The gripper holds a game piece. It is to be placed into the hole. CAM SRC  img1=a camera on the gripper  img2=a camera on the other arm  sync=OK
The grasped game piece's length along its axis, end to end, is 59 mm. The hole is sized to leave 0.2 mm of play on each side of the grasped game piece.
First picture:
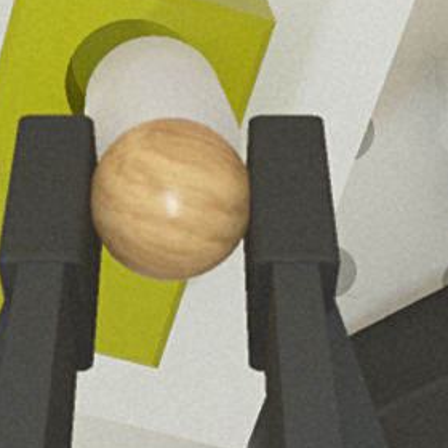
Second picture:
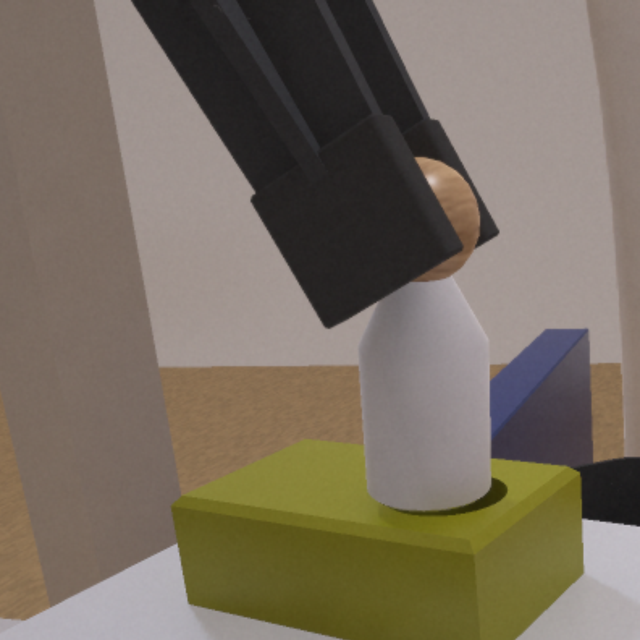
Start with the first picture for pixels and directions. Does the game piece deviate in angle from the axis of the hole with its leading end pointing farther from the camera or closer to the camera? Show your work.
If it were straight, the game piece would be seen about 18° from end-on
It's seen about 15° from end-on
Its rear end leans 18 - 15 = 3° closer to the camera, so its leading end points farther from the camera
Answer: Farther

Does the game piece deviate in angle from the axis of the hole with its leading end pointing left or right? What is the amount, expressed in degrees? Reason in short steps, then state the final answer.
Leading end at (153, 102)
50 mm back along its center line: (171, 202)
If it were straight, that would be at (152, 225)
The difference has a component of 18.1 px right
At about 7.87 px/mm, that's 18.1 / 7.87 = 2.3 mm
Its rear end leans asin(2.3 / 50) = 3° that way, so its leading end points left
Answer: Left, 3°

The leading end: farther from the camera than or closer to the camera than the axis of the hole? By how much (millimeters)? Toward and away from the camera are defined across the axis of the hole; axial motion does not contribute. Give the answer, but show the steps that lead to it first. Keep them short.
The first picture: leading end at (153, 102), hole at (134, 85)
The second picture: leading end at (429, 487), hole at (445, 493)
Let g be the gap along the axis, d the offset away from the first picture's camera, and s the offset to the right in the first picture
s ≈ 3.5 mm
In the first picture it looks 2.6 mm out along the axis: 0.3 g + 0.95 d - 0.03 s = 2.6
In the second picture it looks 1.5 mm out along the axis: 0.94 g + 0.11 d - 0.32 s = 1.5
Solving: g = 2.5 mm, d = 2.0 mm
Answer: Farther, 2.0 mm
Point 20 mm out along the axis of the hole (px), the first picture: (131, 124)
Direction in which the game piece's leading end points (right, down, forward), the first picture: [-0.08, -0.25, 0.97]
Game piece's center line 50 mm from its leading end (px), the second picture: (418, 213)
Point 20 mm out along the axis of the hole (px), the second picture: (437, 391)
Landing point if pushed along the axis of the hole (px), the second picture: (430, 499)
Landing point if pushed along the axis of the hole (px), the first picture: (154, 97)

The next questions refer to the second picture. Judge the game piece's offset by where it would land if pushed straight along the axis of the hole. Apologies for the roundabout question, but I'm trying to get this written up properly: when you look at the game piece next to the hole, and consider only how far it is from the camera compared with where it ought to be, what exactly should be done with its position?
Move it farther from the camera

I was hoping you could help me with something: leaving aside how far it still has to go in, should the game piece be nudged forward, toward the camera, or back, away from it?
back
